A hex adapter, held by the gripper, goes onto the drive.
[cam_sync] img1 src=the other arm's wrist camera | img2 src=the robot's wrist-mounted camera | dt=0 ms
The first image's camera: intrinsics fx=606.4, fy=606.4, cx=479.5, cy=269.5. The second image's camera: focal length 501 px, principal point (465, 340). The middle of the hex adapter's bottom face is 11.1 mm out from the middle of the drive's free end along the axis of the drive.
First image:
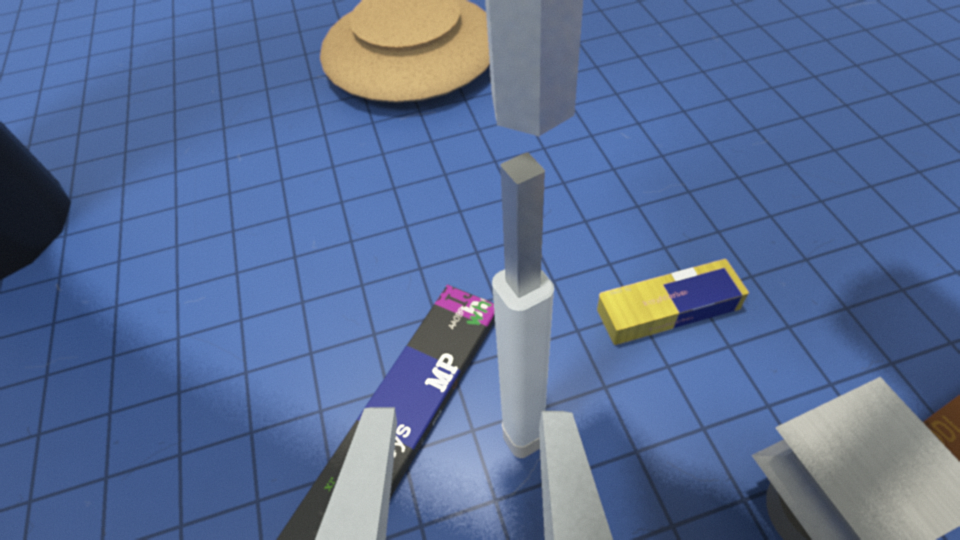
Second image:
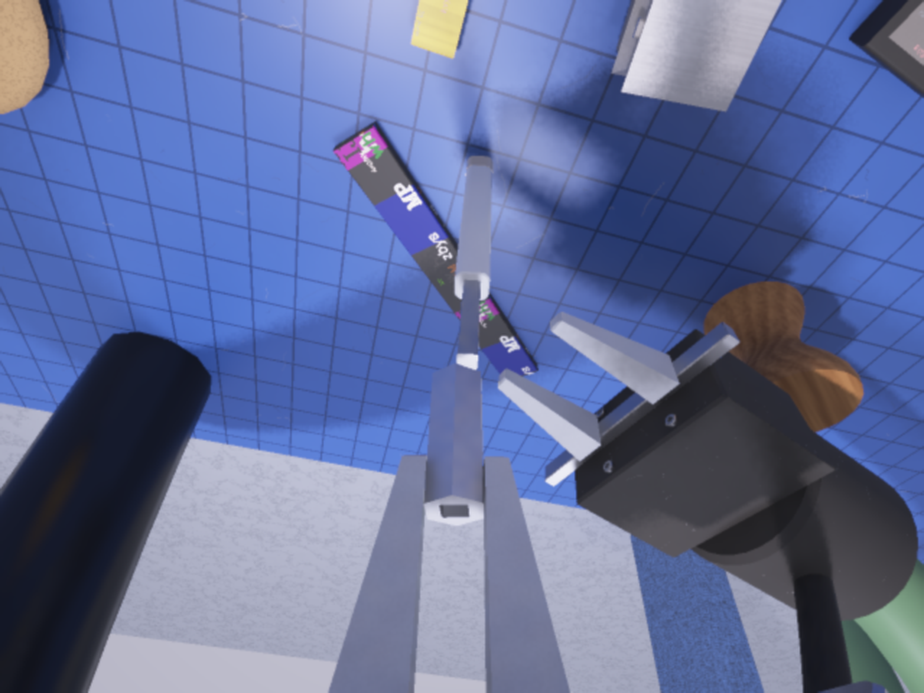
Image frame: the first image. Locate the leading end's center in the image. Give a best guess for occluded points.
(532, 106)

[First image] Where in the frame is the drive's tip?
(522, 167)

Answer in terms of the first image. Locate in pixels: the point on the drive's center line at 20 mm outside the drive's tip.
(522, 77)

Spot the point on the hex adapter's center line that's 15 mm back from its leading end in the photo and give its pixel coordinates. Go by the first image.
(532, 32)

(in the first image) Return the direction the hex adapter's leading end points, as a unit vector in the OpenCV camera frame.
[0.07, 0.55, 0.83]

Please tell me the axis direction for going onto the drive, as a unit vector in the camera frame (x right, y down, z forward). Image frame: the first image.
[0.06, 0.59, 0.80]

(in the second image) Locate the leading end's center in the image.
(457, 380)

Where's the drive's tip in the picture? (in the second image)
(467, 361)

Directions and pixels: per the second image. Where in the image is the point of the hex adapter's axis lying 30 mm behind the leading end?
(455, 475)

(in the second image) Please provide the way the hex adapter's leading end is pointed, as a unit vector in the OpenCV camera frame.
[0.01, -0.72, 0.70]

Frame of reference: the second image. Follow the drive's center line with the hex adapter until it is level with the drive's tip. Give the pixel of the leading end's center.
(459, 353)

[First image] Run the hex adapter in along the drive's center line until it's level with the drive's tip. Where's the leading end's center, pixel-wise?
(531, 153)

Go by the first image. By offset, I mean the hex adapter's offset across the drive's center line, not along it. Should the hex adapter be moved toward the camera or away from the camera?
toward the camera

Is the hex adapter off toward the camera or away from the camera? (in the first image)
away from the camera

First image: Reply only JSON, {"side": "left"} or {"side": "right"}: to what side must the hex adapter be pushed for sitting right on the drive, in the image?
{"side": "left"}

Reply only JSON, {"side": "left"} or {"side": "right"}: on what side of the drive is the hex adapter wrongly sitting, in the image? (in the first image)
{"side": "right"}

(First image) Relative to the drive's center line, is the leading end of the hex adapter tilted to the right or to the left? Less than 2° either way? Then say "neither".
neither

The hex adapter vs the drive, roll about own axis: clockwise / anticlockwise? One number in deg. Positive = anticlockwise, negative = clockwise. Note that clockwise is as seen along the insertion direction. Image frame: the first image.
6

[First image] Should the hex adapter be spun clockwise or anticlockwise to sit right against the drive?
clockwise

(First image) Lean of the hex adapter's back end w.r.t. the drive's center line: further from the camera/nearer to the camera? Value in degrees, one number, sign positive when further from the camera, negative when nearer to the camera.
-3

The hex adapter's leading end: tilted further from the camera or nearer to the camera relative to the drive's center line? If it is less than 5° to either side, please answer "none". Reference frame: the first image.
none
